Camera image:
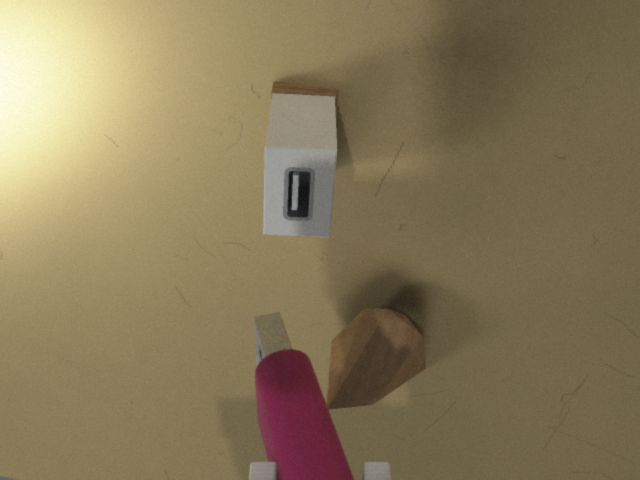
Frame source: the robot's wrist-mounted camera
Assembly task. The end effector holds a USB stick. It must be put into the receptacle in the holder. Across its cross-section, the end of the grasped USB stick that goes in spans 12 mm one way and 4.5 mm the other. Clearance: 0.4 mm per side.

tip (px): (267, 340)
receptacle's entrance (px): (298, 194)
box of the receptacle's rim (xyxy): [287, 170, 310, 217]
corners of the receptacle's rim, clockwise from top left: (288, 170), (310, 171), (308, 217), (287, 216)
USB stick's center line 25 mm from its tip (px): (303, 456)
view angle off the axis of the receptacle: 30°
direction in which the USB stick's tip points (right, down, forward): [-0.26, -0.54, 0.80]
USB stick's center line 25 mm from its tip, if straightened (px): (256, 459)
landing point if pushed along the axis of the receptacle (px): (282, 178)
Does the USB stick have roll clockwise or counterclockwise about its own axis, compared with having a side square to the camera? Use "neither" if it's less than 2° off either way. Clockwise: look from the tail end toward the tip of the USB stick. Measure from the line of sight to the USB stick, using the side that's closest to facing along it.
clockwise
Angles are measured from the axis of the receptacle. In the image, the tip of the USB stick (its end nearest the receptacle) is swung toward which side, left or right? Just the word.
left
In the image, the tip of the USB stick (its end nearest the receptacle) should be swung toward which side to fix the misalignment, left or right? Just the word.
right
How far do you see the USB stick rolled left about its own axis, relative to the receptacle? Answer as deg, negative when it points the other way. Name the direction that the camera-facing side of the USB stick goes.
3
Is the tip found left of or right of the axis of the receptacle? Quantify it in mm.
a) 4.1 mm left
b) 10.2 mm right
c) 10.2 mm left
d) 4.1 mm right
a
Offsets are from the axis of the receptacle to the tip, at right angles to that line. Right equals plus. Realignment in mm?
4.1 mm
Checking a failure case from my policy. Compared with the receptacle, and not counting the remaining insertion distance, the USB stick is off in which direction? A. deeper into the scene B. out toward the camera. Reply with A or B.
B
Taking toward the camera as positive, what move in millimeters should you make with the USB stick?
-4.0 mm
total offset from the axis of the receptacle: 5.7 mm
